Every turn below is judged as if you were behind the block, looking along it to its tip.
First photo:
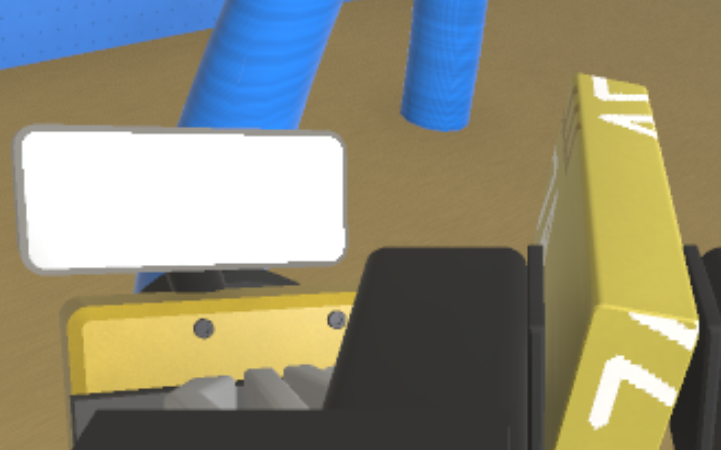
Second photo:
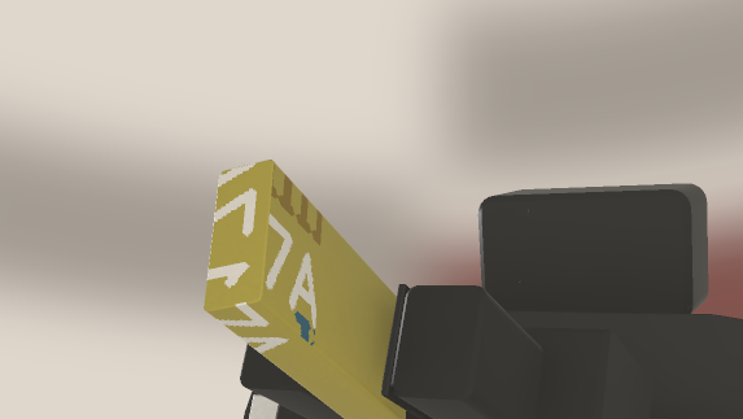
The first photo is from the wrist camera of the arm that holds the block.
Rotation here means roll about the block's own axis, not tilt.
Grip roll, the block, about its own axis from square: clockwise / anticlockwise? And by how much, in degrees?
Clockwise, 11.4 deg
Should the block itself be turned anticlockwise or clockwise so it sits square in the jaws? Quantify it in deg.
Anticlockwise, 11.4 deg
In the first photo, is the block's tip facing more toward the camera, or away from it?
Away
